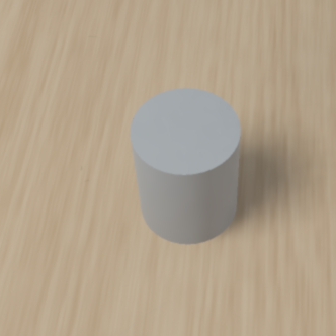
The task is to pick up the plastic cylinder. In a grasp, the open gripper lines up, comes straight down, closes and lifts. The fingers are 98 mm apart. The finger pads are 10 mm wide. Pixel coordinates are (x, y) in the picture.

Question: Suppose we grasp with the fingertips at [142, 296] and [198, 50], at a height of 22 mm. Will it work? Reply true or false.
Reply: true
